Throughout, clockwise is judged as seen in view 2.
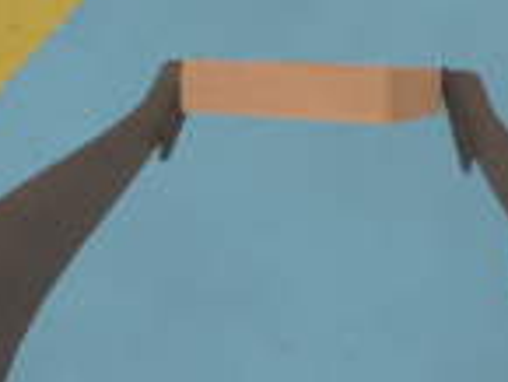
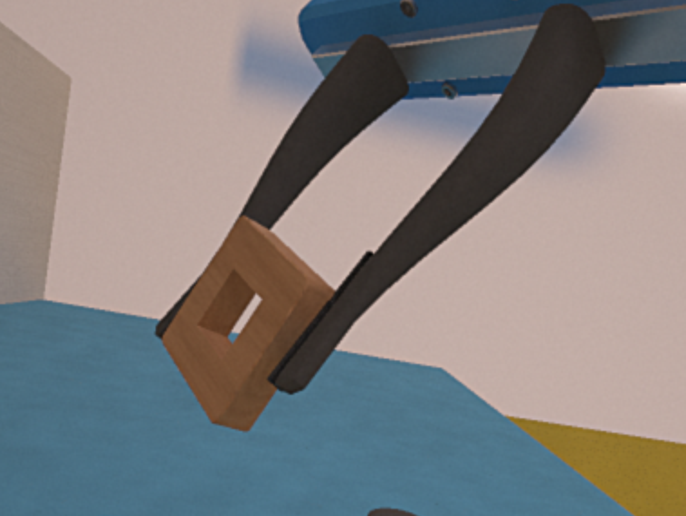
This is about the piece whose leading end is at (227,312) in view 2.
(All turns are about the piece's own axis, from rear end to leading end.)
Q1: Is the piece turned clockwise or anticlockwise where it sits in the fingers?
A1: clockwise
